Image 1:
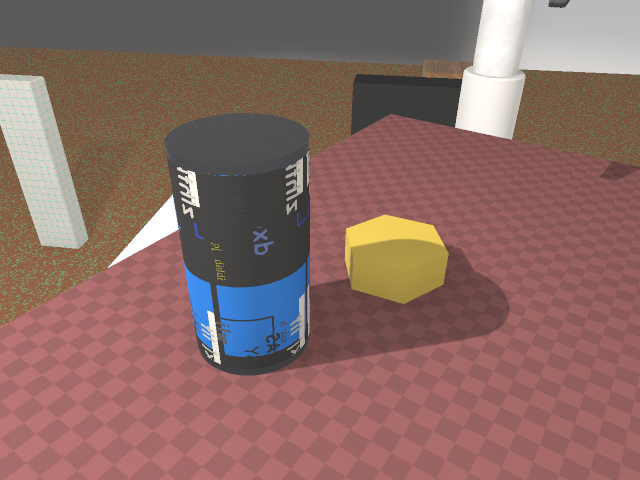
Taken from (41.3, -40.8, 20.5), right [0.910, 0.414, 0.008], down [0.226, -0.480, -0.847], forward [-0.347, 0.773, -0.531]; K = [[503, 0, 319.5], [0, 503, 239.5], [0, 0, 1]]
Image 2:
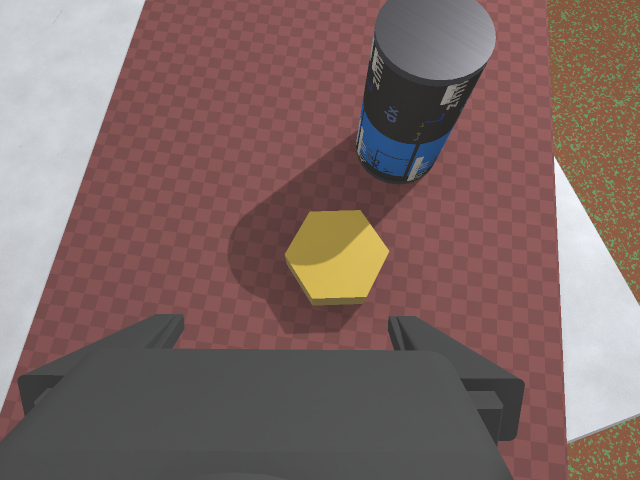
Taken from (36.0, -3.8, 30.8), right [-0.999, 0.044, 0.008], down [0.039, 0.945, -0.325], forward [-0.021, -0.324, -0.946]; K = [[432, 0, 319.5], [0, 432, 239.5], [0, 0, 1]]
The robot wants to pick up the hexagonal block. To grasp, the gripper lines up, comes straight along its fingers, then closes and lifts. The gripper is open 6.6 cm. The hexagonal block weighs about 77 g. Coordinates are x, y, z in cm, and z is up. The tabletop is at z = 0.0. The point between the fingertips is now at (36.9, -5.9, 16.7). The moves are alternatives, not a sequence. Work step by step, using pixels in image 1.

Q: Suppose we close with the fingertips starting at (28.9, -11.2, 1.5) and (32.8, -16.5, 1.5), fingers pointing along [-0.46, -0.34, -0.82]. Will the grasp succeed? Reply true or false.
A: Open fingertips: (330, 228) and (354, 280)
Their height above the table: 1.5 cm
Way in: clear.
The fingers overlap it by 1.5 cm from their tips.
They meet a corner or a slope.
That's too steep for friction to hold.
Answer: false

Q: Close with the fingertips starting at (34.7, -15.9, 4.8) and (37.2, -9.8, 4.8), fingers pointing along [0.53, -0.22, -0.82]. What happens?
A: Open fingertips: (388, 237) and (452, 202)
Their height above the table: 4.8 cm
Way in: clear.
Between the pads: nothing. They close 2.6 cm short of it.
Answer: The fingers miss it, and close on air.
